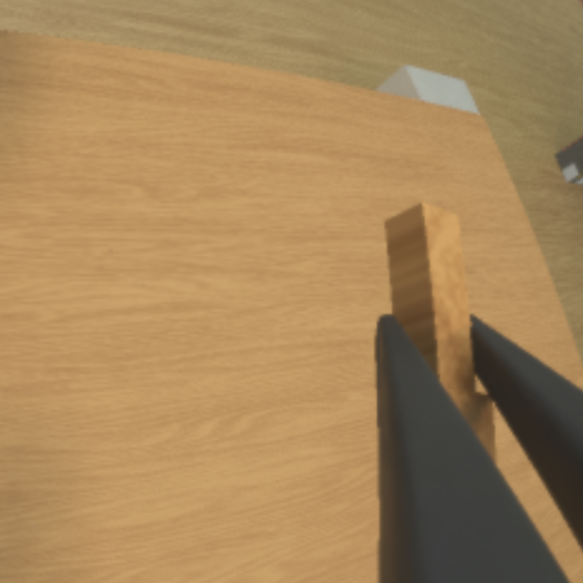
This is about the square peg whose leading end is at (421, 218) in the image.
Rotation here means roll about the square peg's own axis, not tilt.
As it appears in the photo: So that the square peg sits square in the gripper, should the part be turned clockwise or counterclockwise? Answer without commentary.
counterclockwise
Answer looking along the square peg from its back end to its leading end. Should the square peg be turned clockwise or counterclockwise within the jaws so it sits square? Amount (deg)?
counterclockwise, 25°
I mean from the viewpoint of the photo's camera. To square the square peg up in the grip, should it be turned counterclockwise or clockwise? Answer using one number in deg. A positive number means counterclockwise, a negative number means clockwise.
25
